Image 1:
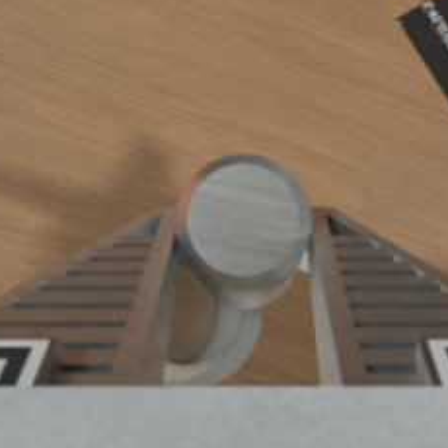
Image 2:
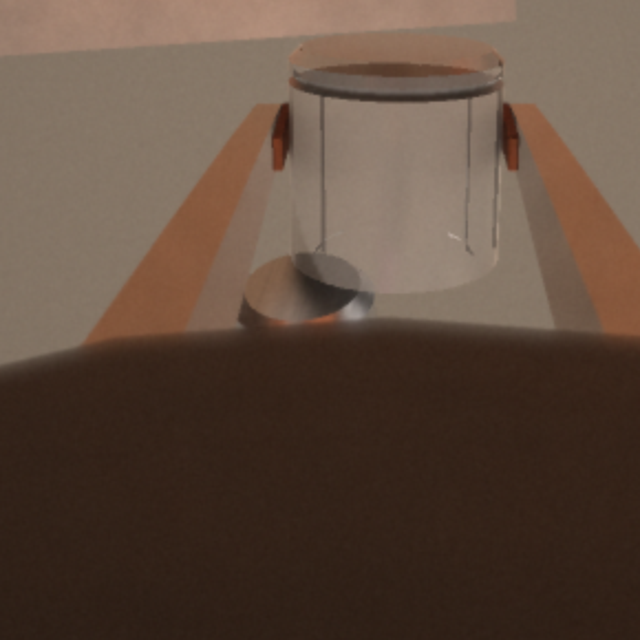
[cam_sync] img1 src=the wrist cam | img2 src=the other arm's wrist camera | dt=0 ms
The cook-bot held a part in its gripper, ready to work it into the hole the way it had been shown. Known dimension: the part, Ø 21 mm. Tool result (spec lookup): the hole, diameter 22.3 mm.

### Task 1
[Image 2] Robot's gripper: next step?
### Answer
Swing the part's rear end 3 degrees to the left and 13 degrees toward the viewer, pivoting on its leading end. Shift the part 13.7 mm to the right and 7.3 mm away from the viewer. Then push it straight in.
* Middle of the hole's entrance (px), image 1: [189, 309]
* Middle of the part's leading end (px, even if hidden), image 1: [246, 258]
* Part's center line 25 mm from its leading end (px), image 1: [245, 244]
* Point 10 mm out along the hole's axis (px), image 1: [197, 307]
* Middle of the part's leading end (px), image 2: [302, 285]
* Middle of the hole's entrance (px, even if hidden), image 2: [393, 253]
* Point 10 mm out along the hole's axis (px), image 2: [393, 313]
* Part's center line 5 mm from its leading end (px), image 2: [305, 312]
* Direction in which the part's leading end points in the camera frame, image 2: [-0.03, -0.89, -0.45]
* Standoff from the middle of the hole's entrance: 2.2 mm
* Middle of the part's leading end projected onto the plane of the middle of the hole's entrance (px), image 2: [302, 271]
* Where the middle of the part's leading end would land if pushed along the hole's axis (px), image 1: [243, 259]

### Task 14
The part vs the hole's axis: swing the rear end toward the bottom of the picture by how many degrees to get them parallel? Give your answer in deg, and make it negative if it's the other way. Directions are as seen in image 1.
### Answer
2

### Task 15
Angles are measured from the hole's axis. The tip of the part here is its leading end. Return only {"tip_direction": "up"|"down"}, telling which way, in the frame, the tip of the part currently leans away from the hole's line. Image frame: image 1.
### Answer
{"tip_direction": "down"}
